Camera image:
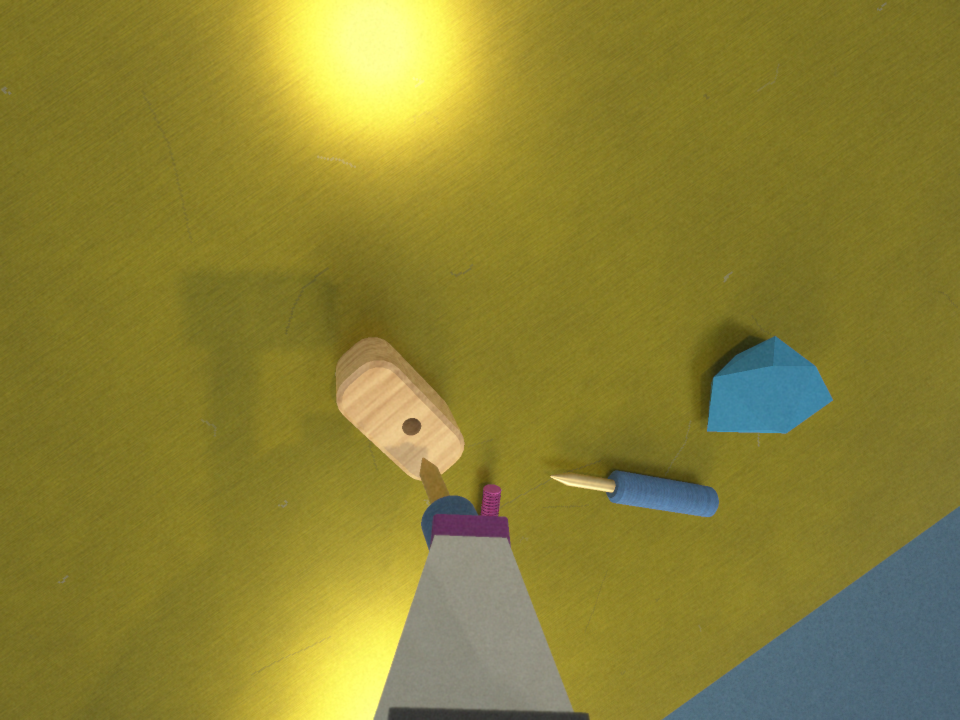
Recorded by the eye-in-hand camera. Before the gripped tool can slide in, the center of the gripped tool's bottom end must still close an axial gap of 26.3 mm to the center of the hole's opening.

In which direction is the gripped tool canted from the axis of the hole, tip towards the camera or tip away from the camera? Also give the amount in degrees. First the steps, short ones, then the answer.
Tip at [423, 458]
20 mm back along its center line: [437, 492]
If it were straight, that would be at [433, 491]
The difference has a component of 2.0 px away from the camera
At about 3.05 px/mm, that's 2.0 / 3.05 = 0.7 mm
Its back end leans asin(0.7 / 20) = 2° that way, so its tip points towards the camera
Final answer: towards, 2 deg
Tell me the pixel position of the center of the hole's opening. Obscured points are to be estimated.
[411, 426]
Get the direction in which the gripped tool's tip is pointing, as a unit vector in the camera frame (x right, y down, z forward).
[-0.29, -0.33, 0.90]
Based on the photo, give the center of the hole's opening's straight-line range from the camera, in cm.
20.7 cm
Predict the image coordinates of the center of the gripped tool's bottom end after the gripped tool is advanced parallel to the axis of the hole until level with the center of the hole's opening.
[412, 424]
